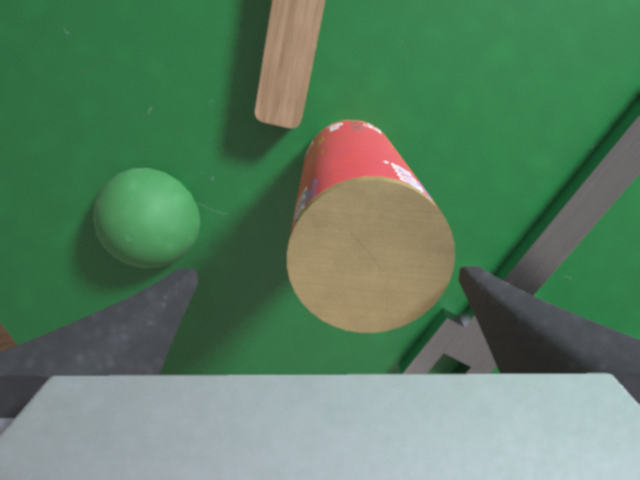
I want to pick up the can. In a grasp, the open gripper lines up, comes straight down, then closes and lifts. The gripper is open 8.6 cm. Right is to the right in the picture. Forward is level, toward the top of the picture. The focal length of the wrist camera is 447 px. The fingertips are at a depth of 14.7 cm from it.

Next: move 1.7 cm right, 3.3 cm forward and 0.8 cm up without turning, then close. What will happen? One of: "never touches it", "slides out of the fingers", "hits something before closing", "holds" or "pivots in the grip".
never touches it
